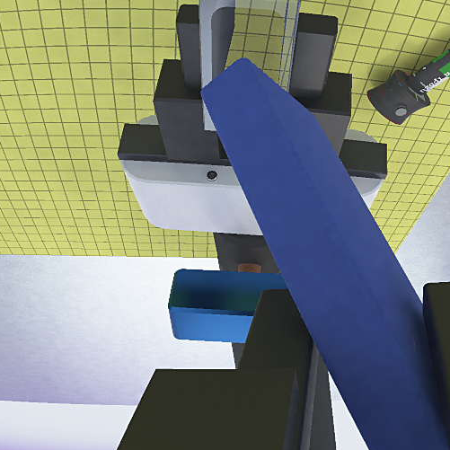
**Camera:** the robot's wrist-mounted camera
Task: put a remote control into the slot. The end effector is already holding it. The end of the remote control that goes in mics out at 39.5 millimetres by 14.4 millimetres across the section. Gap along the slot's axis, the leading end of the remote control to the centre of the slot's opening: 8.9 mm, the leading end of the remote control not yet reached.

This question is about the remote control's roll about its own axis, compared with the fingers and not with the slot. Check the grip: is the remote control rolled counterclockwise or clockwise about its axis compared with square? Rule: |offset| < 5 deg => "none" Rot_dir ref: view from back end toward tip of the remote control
Counterclockwise
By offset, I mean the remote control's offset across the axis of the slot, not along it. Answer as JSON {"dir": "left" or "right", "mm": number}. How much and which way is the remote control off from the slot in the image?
{"dir": "right", "mm": 5.9}
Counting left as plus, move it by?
5.9 mm
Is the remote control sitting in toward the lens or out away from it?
out
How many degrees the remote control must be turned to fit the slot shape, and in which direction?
37° clockwise
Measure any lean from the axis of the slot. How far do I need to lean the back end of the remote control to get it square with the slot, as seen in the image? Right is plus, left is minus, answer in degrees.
-26°
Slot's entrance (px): [245, 73]
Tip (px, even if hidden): [262, 104]
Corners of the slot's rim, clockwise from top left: [211, 5], [286, 11], [273, 129], [213, 124]
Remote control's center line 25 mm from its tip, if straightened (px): [252, 178]
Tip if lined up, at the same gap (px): [241, 95]
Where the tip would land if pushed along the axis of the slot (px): [265, 82]
